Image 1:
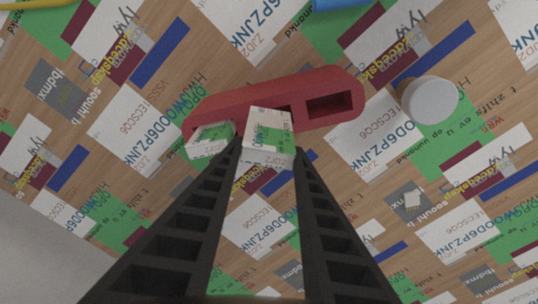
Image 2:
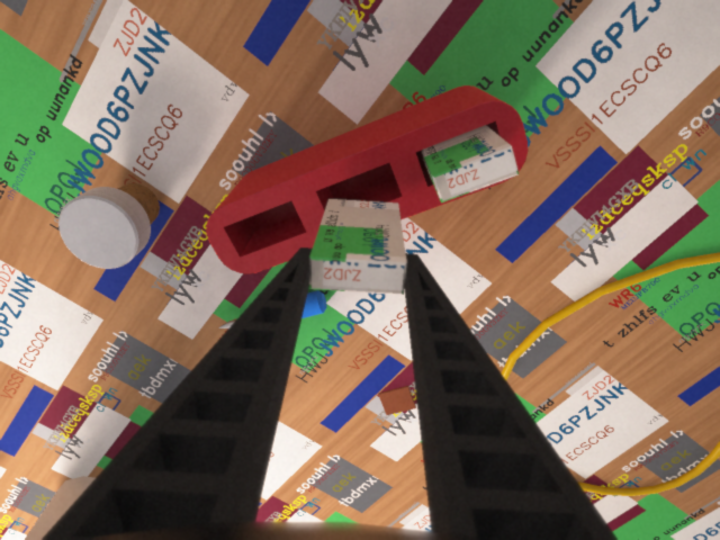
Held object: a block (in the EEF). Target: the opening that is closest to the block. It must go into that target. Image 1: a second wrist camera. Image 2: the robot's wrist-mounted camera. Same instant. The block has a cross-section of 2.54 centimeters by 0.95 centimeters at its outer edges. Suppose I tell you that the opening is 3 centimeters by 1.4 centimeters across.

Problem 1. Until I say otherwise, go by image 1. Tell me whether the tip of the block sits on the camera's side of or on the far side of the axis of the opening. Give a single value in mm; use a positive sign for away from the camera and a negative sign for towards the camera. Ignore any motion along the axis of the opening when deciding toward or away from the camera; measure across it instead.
-5.0
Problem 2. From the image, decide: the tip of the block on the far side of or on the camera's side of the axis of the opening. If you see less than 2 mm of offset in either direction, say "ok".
Camera's side
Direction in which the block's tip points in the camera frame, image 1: [0.02, -0.47, 0.88]
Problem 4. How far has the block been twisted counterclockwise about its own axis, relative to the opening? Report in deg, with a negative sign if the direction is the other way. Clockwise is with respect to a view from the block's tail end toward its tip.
-25
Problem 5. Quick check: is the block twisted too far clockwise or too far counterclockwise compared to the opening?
clockwise
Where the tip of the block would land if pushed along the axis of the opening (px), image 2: (363, 206)
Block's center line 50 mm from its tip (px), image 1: (267, 152)
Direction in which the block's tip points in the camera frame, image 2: [0.03, -0.41, 0.91]
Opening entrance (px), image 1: (270, 119)
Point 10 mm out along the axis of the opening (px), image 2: (358, 202)
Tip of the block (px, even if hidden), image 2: (362, 212)
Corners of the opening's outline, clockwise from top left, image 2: (315, 191), (389, 162), (402, 196), (330, 223)
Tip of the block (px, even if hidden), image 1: (269, 115)
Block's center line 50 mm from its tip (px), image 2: (358, 267)
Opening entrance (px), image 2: (359, 193)
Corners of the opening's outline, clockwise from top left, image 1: (246, 114), (290, 104), (294, 123), (252, 133)
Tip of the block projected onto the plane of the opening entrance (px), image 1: (269, 111)
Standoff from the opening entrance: 7.7 mm
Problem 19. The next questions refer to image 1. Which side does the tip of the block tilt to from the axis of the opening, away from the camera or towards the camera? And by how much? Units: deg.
Towards, 2°
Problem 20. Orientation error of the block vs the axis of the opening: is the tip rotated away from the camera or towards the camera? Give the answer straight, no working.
Towards
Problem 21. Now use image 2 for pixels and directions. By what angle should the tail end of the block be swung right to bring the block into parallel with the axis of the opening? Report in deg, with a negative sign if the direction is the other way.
1
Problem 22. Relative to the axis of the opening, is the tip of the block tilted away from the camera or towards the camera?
Away
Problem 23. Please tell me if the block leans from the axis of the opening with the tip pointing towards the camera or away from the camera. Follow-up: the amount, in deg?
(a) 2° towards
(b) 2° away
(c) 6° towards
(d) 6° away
b
